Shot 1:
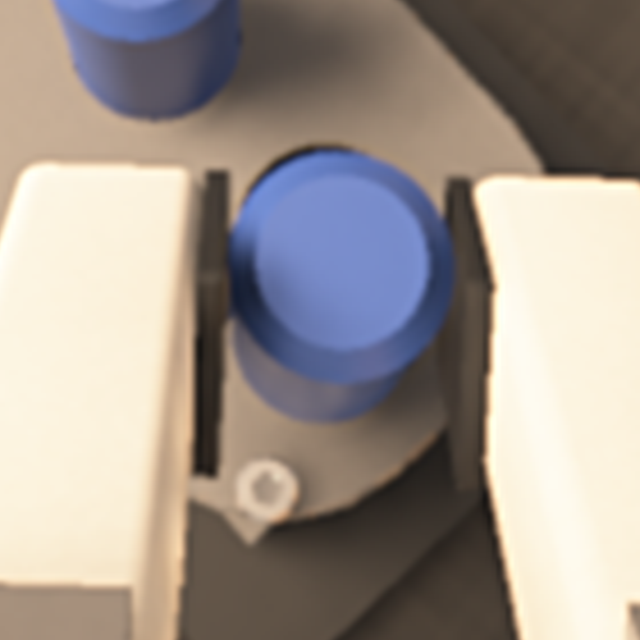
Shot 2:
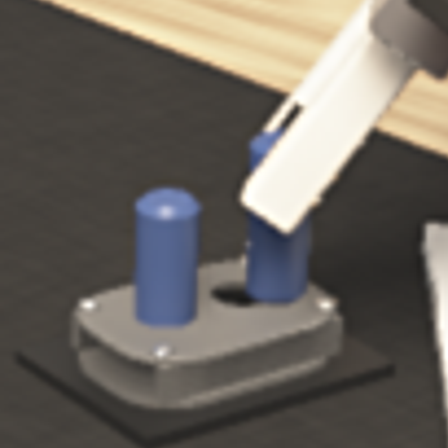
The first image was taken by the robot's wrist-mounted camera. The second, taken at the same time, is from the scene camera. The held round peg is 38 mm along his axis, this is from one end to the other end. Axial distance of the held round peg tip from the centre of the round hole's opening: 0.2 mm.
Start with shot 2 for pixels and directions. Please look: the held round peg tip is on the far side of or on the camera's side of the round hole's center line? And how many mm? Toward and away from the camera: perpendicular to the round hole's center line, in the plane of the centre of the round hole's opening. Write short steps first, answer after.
Lower end at (275, 296), round hole at (241, 293)
Gap along the axis ≈ 0.2 mm
Pushed straight in, it lands at (275, 297)
Its miss has a component of 1.8 px towards the camera
Scale that way ≈ 1.85 px/mm
Offset = 1.8 / 1.85 = 1.0 mm
So: Camera's side, 1.0 mm
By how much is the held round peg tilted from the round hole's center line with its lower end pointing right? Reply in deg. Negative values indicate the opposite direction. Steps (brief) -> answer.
Lower end at (275, 296)
10 mm back along its center line: (277, 255)
If it were straight, that would be at (277, 255)
The difference has a component of 0.0 px left
At about 4.53 px/mm, that's 0.0 / 4.53 = 0.0 mm
Its back end leans asin(0.0 / 10) = 0° that way
So: 0
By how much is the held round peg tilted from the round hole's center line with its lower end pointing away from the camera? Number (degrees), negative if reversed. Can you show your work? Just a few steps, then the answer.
If it were straight, the held round peg would be seen about 66° from end-on
It's seen about 66° from end-on
Its back end leans 66 - 66 = 0°
So: 0
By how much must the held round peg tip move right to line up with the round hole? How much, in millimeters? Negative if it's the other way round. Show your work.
Lower end at (275, 296), round hole at (241, 293)
Gap along the axis ≈ 0.2 mm
Pushed straight in, it lands at (275, 297)
Its miss has a component of 34.2 px right
Scale that way ≈ 4.5 px/mm
Offset = 34.2 / 4.5 = 7.6 mm
So: -7.6
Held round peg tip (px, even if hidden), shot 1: (319, 332)
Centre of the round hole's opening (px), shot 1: (326, 232)
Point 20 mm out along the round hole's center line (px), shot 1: (335, 185)
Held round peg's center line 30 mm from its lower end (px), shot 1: (336, 278)
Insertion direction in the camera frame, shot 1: [0.00, 0.36, 0.93]
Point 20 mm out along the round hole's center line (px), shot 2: (244, 210)
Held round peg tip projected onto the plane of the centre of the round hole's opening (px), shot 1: (319, 332)
